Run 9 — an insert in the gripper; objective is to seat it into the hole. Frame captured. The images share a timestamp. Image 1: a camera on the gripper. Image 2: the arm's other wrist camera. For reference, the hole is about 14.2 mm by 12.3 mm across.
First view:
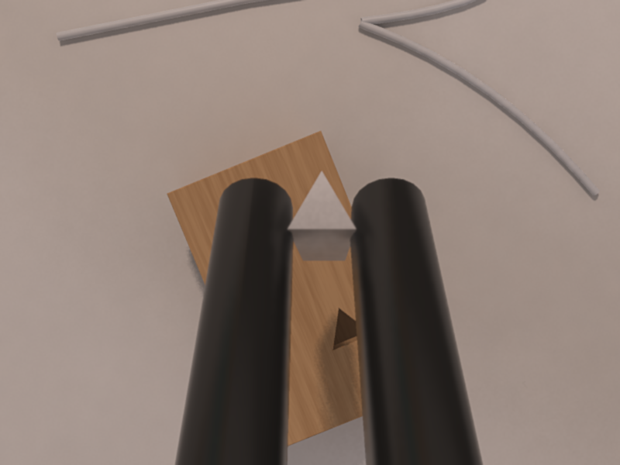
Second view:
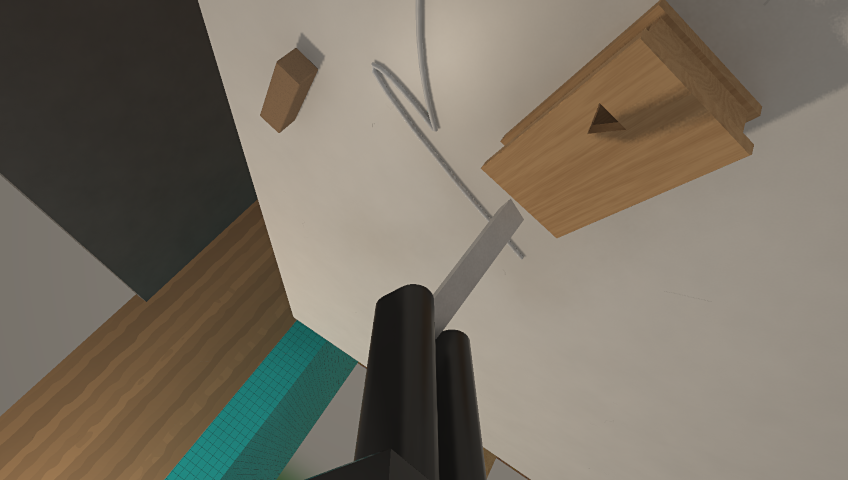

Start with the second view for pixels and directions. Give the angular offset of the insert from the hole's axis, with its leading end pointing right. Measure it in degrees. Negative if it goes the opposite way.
5.1
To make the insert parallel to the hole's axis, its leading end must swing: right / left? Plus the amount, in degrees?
Left, 5.1°
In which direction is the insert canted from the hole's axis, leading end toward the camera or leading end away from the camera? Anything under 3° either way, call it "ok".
Toward
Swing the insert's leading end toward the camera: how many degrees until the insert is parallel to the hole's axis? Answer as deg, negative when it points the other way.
-8.8
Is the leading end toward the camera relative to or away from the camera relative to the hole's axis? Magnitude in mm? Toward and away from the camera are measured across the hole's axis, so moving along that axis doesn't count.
Away, 28 mm
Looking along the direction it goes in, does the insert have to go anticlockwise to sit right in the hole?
Yes
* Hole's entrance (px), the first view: (348, 330)
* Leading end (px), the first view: (324, 248)
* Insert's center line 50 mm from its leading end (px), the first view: (322, 225)
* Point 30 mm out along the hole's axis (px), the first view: (355, 352)
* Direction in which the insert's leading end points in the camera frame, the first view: [0.03, 0.11, 0.99]
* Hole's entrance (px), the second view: (604, 122)
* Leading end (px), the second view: (511, 208)
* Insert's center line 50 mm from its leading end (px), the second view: (437, 307)
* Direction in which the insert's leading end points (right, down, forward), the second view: [0.60, -0.73, 0.34]
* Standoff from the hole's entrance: 34 mm
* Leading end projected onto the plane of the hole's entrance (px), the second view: (543, 156)
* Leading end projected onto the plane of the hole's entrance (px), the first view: (320, 240)
